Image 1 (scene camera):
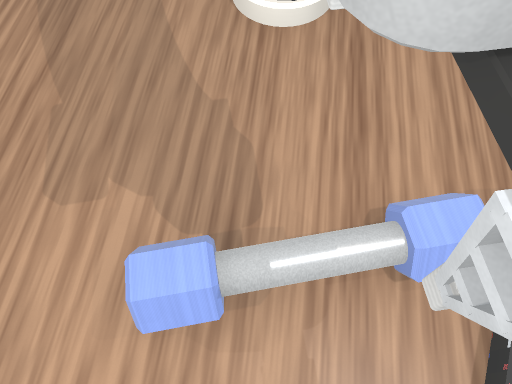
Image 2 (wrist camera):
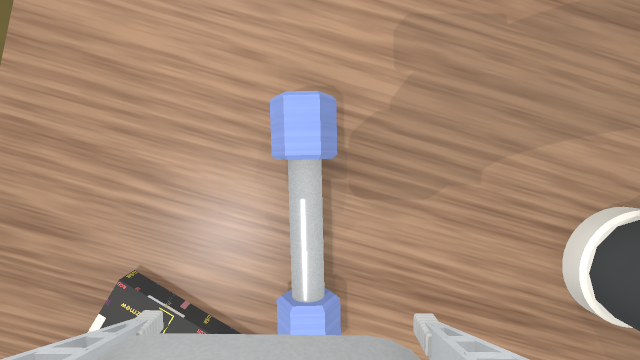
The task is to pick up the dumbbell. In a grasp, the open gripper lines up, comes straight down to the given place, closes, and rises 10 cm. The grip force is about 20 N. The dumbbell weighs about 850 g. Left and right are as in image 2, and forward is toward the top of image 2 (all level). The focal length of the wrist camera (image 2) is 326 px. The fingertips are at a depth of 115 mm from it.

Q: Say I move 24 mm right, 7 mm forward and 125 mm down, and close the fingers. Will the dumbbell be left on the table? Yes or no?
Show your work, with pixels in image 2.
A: Open fingertips: [277, 224] and [396, 226]
Their height above the table: 17 mm
Way in: clear.
The fingers overlap it by 15 mm from their tips.
Width at the pads: 24 mm
Once gripped, the pads press on it head-on.
Weight: about 850 g
Center of mass: [306, 228], 2 mm horizontally from the middle of where it's gripped
The pads can hold that.
Answer: No

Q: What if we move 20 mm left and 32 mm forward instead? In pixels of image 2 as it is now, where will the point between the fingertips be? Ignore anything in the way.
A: [229, 230]

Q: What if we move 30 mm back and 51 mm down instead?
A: [298, 326]
